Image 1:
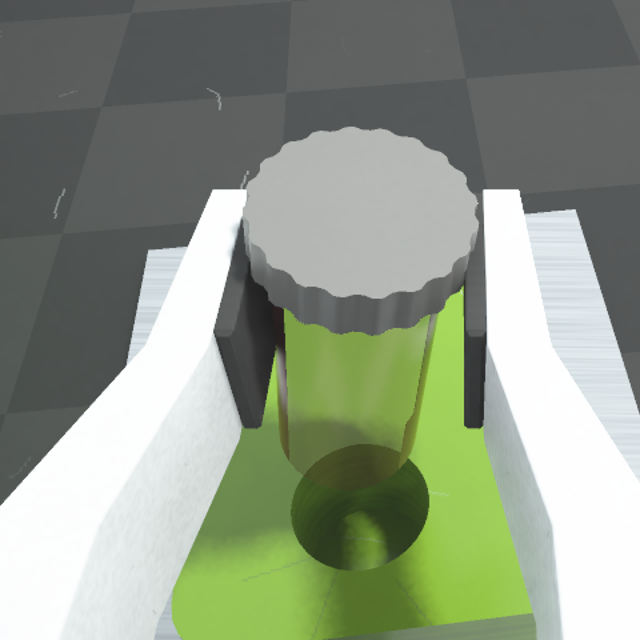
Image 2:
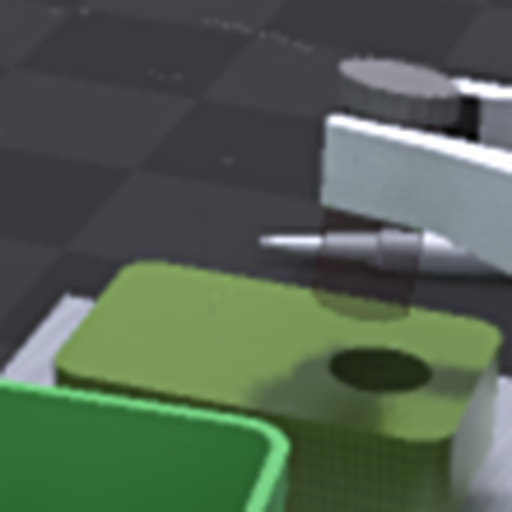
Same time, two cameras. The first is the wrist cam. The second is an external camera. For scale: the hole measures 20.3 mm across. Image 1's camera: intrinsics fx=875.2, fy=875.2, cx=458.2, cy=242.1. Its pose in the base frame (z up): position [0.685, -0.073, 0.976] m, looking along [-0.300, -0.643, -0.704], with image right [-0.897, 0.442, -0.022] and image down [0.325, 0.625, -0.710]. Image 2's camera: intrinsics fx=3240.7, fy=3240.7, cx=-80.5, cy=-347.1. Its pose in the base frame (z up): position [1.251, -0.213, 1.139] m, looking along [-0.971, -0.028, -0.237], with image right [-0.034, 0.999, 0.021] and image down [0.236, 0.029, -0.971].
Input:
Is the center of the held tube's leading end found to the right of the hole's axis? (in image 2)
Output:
no
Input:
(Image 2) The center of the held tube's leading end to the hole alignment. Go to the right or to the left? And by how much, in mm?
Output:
right, 5 mm
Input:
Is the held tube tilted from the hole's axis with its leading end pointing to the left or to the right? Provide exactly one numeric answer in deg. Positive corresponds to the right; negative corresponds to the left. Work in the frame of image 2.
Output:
-6
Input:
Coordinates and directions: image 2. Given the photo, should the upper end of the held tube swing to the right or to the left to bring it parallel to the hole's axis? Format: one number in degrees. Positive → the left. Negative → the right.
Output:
6
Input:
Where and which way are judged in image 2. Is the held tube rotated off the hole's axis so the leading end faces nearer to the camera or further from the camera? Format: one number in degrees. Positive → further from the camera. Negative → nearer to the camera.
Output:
-7
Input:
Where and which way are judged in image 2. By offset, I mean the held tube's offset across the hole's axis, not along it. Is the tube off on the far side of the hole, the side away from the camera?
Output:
Yes
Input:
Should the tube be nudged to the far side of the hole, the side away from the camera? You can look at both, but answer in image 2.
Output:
No
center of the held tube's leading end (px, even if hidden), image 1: [348, 429]
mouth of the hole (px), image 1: [360, 503]
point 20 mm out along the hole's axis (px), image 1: [344, 427]
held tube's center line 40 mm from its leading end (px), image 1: [360, 242]
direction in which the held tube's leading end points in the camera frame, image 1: [-0.13, 0.66, 0.74]
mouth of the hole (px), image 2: [380, 369]
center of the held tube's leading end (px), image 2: [359, 305]
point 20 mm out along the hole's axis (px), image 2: [385, 273]
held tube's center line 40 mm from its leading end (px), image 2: [395, 106]
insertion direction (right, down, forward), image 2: [-0.02, 0.97, 0.24]
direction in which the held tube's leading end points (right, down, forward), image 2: [-0.15, 0.98, 0.14]
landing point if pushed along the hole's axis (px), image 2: [356, 365]
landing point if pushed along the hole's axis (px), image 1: [357, 476]
